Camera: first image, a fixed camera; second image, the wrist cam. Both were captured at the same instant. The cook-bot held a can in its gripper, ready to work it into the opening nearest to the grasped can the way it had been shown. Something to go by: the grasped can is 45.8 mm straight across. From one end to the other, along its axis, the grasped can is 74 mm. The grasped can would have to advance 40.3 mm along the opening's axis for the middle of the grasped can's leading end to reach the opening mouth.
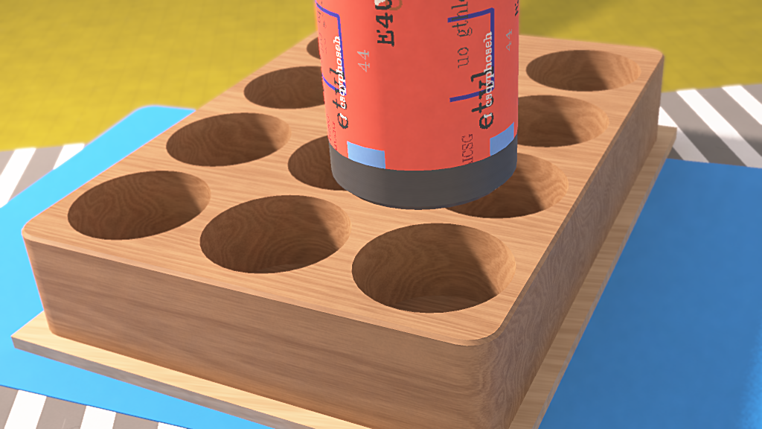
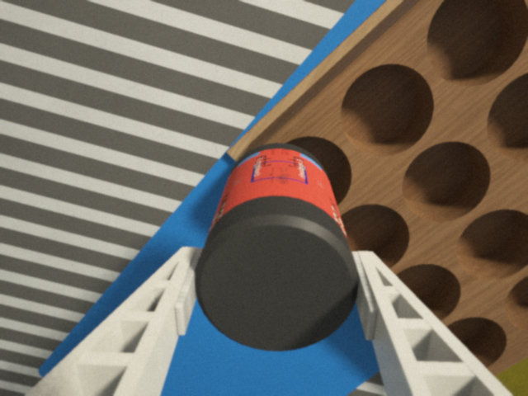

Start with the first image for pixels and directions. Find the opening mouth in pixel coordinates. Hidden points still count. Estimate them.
[433, 264]
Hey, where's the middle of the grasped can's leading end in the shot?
[424, 168]
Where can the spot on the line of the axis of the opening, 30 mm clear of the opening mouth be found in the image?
[429, 171]
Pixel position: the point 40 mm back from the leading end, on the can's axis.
[417, 11]
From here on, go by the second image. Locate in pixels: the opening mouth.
[308, 178]
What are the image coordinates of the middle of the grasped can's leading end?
[278, 191]
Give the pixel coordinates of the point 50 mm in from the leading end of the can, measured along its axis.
[277, 248]
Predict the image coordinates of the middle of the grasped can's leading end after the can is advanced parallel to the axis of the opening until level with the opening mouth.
[279, 163]
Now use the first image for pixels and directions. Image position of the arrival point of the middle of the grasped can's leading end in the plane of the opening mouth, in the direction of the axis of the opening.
[429, 301]
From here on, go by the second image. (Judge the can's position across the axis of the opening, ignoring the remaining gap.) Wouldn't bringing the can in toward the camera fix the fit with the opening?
No
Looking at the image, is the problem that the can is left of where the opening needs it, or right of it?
It's left of it.
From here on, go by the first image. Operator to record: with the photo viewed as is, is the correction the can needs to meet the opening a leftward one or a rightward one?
Rightward
